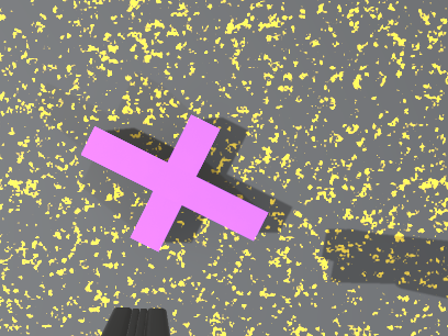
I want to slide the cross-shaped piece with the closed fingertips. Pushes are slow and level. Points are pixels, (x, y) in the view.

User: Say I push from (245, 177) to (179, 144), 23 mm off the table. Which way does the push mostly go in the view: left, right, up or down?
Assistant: left

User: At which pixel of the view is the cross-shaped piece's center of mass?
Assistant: (174, 182)

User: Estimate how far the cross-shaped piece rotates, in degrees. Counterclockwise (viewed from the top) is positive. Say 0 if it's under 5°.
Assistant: 26
